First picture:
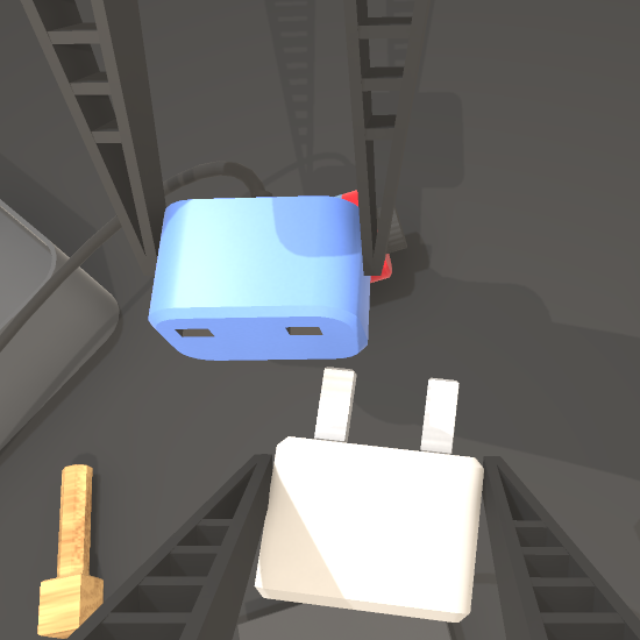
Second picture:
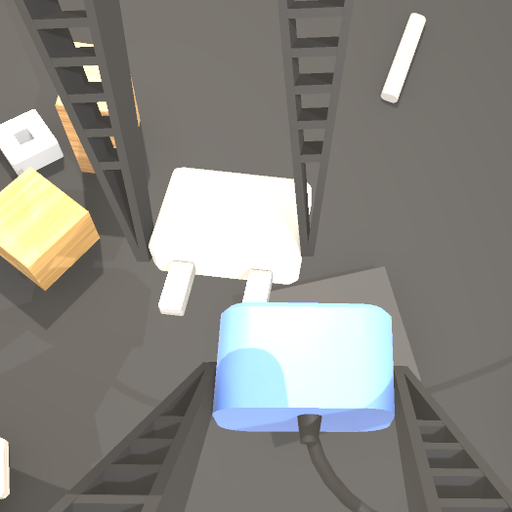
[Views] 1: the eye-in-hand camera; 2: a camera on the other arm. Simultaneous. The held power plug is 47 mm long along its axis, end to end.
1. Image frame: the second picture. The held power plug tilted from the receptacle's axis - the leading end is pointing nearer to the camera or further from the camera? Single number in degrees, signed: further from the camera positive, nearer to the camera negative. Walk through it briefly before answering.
Leading end at (211, 316)
30 mm back along its center line: (233, 227)
If it were straight, that would be at (220, 218)
The difference has a component of 6.5 px further from the camera
At about 1.58 px/mm, that's 6.5 / 1.58 = 4.1 mm
Its rear end leans asin(4.1 / 30) = 8° that way, so its leading end points nearer to the camera
=> -8
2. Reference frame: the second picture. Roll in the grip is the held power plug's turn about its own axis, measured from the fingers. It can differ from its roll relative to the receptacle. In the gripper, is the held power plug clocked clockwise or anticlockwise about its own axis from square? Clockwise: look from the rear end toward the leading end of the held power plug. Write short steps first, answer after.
Across its leading end, its midline runs from (158, 310) to (263, 322)
Square in the fingers, that would run from (160, 313) to (262, 320)
So it's rolled about 5° anticlockwise
=> Anticlockwise
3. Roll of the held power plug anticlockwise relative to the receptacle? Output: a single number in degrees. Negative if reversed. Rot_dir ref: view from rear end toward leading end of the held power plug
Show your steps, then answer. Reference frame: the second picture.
Across its leading end, its midline runs from (158, 310) to (263, 322)
Matched to the receptacle, that would run from (158, 310) to (263, 323)
So it's rolled about 2° clockwise
=> -2
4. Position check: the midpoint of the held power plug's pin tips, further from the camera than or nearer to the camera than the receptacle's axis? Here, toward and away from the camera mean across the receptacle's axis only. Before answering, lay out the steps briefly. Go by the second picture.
The second picture: leading end at (211, 316), receptacle at (311, 313)
The first picture: leading end at (392, 374), receptacle at (249, 332)
Let g be the gap along the axis, d the offset away from the second picture's camera, and s the offset to the right in the second picture
s ≈ -25.7 mm
In the second picture it looks -1.1 mm out along the axis: 0.94 g - 0.34 d - 0.03 s = -1.1
In the first picture it looks 6.3 mm out along the axis: 0.94 g + 0.32 d + 0.13 s = 6.3
Solving: g = 4.3 mm, d = 17.4 mm
=> Further
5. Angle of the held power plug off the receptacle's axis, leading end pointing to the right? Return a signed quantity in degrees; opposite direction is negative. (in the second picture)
-7
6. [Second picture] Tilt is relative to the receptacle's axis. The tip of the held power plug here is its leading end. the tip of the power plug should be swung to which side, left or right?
right
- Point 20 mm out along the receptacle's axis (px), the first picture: (239, 431)
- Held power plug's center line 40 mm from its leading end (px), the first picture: (367, 572)
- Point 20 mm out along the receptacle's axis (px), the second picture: (313, 241)
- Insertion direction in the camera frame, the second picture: [0.01, 0.89, -0.46]
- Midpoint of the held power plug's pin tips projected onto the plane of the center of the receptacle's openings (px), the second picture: (209, 331)
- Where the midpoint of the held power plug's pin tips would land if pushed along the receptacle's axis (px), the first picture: (392, 355)
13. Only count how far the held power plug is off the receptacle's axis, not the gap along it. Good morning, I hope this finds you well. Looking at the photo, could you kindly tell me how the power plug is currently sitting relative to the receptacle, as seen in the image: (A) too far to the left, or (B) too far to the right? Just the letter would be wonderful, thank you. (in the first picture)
B
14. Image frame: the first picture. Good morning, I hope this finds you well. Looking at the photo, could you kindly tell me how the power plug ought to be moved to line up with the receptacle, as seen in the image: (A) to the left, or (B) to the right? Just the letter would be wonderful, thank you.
A
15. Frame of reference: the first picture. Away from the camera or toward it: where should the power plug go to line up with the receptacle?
Toward it
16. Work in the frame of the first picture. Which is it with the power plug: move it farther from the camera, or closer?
Move it closer to the camera, 9.3 mm.
